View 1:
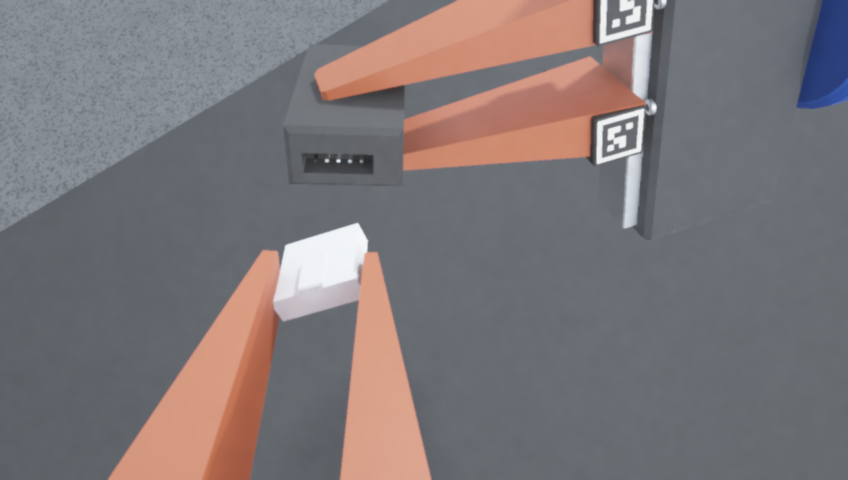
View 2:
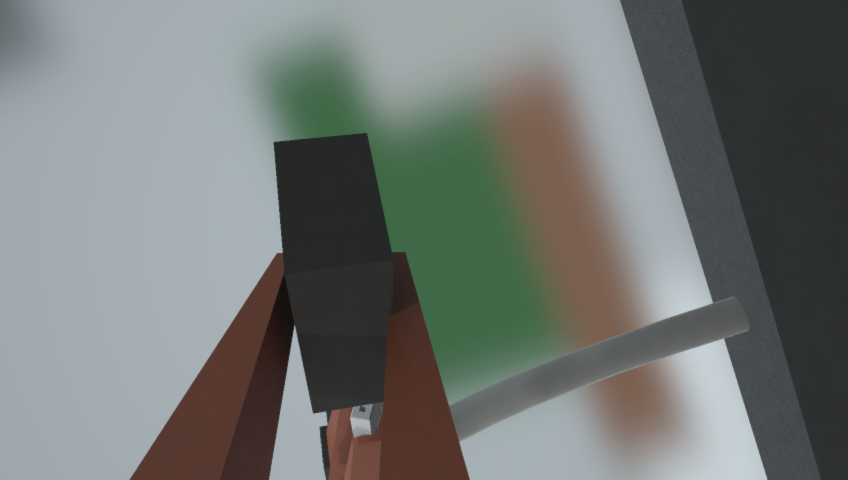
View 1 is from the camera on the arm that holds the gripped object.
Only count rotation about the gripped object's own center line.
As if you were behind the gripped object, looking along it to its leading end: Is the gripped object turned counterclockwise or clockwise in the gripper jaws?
counterclockwise
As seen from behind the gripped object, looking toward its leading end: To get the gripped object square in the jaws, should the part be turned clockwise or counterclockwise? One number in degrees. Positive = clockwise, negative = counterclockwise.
22
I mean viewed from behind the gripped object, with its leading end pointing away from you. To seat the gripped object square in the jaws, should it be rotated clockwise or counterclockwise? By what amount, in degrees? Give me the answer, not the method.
22 degrees clockwise
